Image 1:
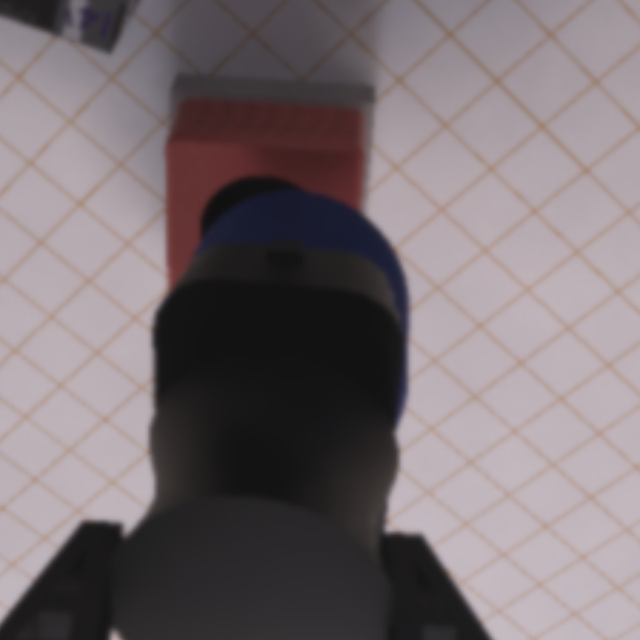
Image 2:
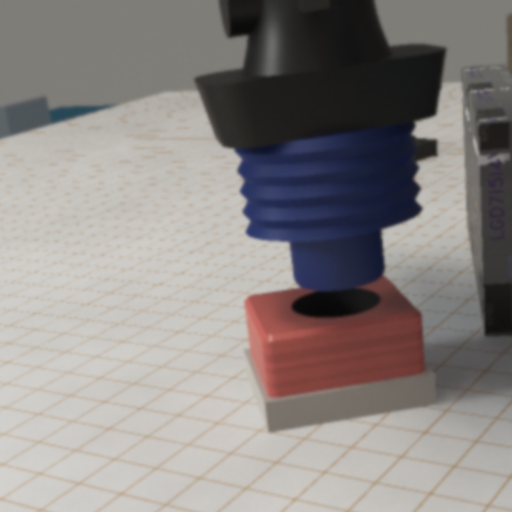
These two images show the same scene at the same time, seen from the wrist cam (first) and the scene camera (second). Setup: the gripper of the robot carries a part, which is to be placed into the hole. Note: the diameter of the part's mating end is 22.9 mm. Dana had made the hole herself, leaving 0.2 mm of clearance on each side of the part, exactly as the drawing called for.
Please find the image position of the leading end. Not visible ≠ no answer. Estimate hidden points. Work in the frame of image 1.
(303, 261)
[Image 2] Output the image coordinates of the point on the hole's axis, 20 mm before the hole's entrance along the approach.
(329, 227)
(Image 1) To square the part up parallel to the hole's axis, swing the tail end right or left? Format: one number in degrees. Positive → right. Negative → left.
1.1
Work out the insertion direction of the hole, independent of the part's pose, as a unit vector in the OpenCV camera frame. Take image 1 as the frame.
[0.07, -0.49, 0.87]
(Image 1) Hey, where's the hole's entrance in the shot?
(263, 232)
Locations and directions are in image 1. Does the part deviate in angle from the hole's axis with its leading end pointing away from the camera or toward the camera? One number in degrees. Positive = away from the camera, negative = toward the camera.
-1.0
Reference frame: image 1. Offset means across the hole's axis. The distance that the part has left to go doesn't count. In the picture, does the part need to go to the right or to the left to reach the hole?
It needs to go to the left.
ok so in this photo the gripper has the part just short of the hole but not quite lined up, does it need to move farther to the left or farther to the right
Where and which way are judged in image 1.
farther to the left
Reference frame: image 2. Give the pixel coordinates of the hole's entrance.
(335, 302)
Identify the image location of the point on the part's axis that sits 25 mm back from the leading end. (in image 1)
(290, 343)
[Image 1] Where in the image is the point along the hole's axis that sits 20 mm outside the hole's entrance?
(252, 290)
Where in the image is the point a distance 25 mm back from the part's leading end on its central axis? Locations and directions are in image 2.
(329, 177)
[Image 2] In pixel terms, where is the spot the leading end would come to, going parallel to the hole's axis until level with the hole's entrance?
(342, 311)
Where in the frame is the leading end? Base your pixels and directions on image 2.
(339, 277)
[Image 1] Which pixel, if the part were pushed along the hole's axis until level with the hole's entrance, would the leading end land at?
(306, 235)
